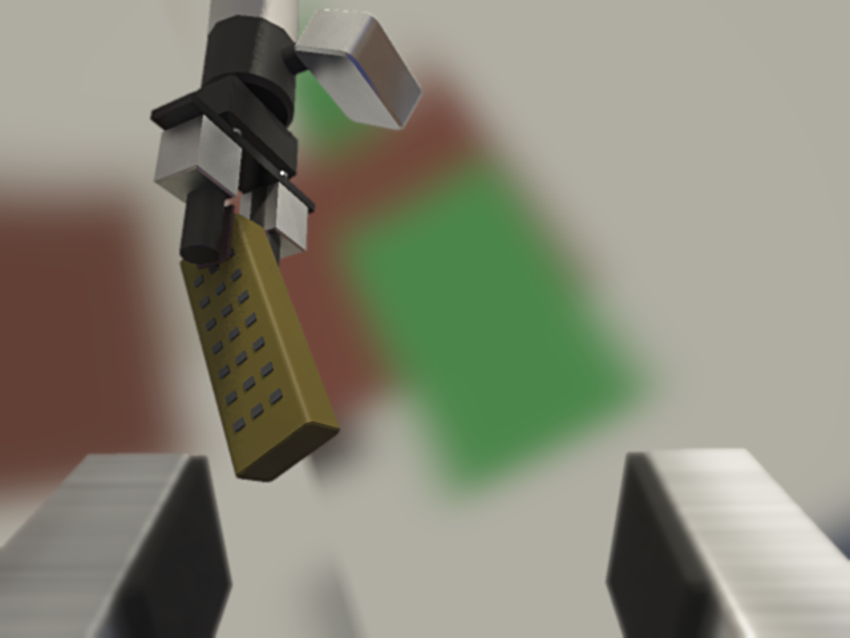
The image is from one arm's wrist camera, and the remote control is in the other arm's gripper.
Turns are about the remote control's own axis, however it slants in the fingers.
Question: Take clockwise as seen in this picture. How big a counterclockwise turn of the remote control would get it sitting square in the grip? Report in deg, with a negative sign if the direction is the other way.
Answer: -5.7

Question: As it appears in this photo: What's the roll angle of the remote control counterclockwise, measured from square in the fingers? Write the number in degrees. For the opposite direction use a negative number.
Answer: +5.7

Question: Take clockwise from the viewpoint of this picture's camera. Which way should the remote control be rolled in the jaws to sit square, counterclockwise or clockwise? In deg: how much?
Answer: Clockwise, 5.7°

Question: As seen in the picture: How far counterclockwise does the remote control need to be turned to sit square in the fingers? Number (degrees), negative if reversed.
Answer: -5.7
